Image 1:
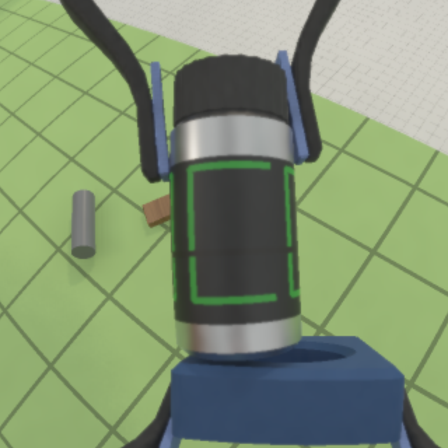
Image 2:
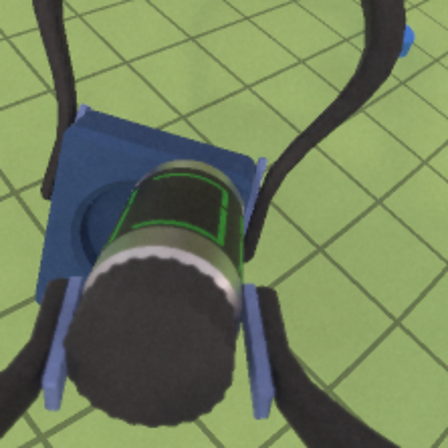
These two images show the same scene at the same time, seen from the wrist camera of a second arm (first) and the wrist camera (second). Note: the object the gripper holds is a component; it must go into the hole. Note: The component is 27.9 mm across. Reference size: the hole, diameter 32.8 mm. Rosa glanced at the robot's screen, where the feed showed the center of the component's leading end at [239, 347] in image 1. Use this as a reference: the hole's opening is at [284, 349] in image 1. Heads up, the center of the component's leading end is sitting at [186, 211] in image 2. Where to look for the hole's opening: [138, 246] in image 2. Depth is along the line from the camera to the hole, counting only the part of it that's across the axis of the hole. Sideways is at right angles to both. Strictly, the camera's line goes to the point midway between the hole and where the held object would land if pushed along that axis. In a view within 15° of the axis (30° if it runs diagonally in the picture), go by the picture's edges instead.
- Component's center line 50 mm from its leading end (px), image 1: [230, 126]
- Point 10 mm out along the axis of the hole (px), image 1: [284, 311]
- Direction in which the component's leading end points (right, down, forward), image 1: [0.05, 1.00, -0.07]
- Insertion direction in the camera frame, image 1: [-0.02, 0.99, -0.14]
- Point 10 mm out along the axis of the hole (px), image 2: [127, 265]
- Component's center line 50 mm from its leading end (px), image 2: [157, 324]
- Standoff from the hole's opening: 2.4 mm
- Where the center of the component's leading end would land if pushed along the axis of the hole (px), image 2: [188, 207]
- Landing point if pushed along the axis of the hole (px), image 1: [239, 358]
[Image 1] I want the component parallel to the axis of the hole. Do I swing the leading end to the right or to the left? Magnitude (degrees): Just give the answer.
Left, 4°
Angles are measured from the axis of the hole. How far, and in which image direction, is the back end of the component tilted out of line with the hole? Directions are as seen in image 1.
4° to the left
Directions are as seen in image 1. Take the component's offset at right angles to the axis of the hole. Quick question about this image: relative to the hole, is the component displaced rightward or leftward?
It's displaced leftward.
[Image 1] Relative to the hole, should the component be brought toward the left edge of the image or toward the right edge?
It should be brought toward the right edge.
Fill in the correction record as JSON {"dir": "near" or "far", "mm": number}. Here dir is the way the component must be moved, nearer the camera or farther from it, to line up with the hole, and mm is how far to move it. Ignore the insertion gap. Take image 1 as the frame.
{"dir": "far", "mm": 14.3}
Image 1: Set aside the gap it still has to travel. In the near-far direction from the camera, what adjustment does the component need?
Move it farther from the camera.
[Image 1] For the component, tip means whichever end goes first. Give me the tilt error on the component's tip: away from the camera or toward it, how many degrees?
Away from the camera, 4°
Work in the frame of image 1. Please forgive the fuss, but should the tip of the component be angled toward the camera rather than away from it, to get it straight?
Yes
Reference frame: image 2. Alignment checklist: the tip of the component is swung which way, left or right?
left
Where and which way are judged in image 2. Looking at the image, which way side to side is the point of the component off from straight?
Left
